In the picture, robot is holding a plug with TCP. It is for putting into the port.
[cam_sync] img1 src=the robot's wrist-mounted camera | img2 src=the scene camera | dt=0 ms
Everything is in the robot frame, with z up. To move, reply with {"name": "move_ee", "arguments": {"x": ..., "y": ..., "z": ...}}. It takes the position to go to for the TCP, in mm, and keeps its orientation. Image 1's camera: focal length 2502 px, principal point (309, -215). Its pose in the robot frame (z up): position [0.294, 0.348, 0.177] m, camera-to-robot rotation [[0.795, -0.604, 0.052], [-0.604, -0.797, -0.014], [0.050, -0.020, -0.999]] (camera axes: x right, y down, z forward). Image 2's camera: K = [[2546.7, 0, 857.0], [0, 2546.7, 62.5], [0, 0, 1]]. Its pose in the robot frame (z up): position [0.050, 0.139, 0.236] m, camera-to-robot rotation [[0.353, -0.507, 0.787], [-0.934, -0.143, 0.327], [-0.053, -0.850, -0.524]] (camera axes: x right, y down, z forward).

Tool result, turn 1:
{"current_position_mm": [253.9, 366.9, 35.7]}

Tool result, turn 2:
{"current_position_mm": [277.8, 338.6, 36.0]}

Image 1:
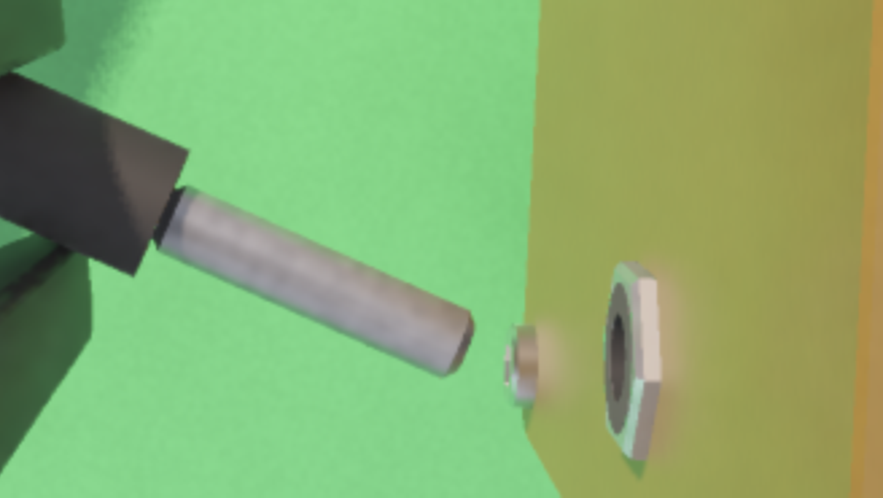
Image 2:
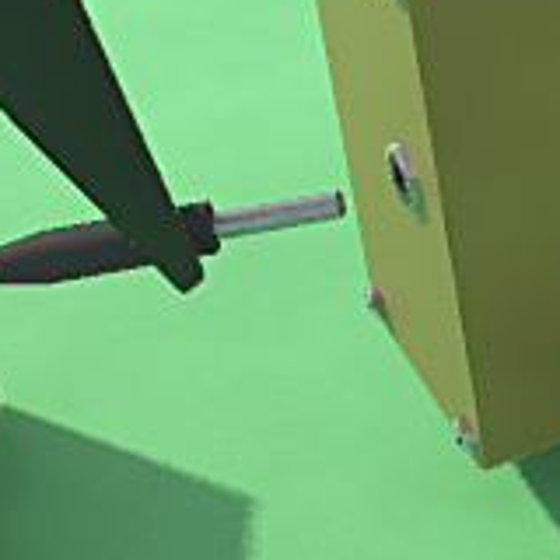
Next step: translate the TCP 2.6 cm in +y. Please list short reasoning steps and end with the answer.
Now at [277.8, 338.6, 36.0]
Move by [0.0, 26.0, 0.0]
x: 277.8 + 0.0 = 277.8
y: 338.6 + 26.0 = 364.6
z: 36.0 + 0.0 = 36.0
So: {"name": "move_ee", "arguments": {"x": 277.8, "y": 364.6, "z": 36.0}}
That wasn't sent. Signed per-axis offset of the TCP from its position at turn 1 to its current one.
[23.9, -28.3, 0.3]
